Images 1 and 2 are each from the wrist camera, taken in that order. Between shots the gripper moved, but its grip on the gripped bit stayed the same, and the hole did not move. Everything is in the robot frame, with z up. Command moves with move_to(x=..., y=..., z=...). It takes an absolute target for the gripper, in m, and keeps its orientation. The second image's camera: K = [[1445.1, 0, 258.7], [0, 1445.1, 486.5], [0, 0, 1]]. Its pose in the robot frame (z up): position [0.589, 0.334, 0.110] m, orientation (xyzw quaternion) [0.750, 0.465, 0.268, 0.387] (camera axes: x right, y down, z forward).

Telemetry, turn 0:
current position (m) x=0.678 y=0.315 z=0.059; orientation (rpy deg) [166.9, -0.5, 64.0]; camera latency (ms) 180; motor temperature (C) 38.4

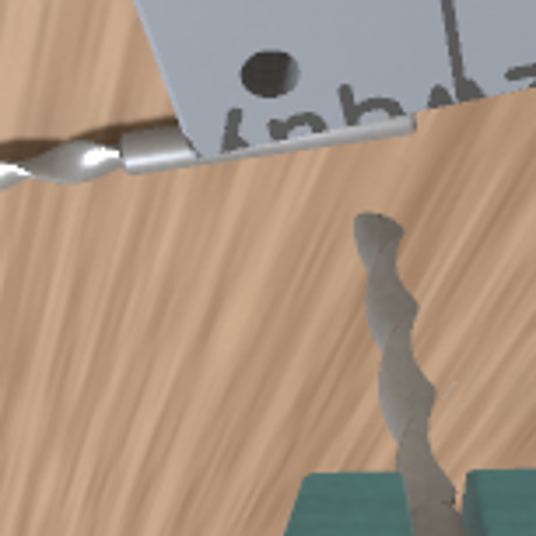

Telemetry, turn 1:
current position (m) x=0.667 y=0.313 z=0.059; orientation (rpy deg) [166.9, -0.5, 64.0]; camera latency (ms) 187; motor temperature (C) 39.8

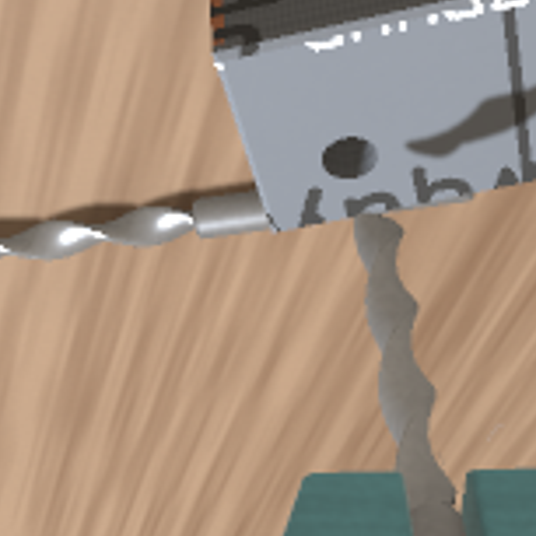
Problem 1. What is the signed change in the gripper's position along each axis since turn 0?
x=-0.011 y=-0.002 z=0.000

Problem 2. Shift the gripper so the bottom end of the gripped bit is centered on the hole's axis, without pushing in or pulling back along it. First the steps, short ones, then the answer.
Now at x=0.667 y=0.313 z=0.059
Move by x=-0.001 y=-0.001 z=0.000
x: 0.667 - 0.001 = 0.666
y: 0.313 - 0.001 = 0.312
z: 0.059 + 0.000 = 0.059
So: move_to(x=0.666, y=0.312, z=0.059)
